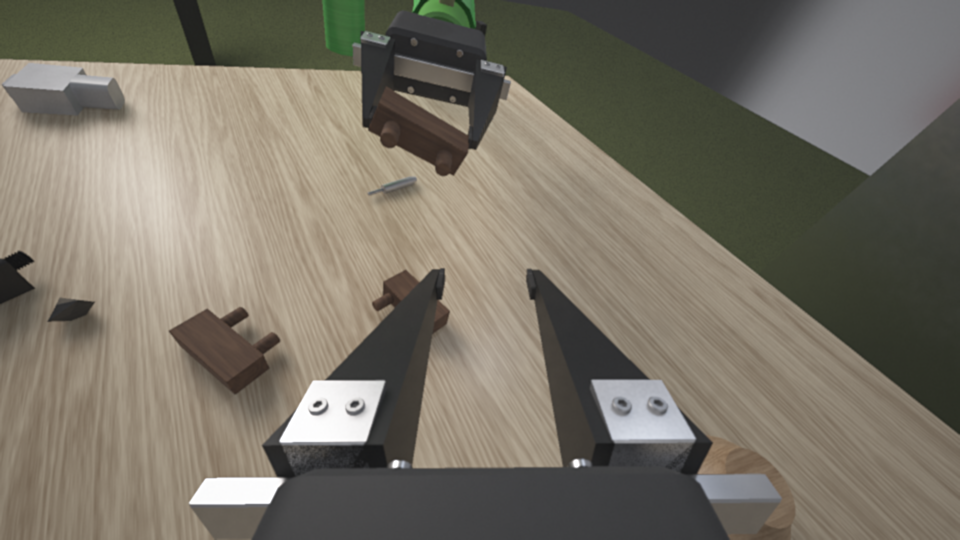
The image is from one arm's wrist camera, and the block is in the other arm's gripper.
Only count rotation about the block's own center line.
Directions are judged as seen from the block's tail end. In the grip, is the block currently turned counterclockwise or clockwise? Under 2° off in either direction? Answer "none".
Counterclockwise

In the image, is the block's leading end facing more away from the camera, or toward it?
Toward
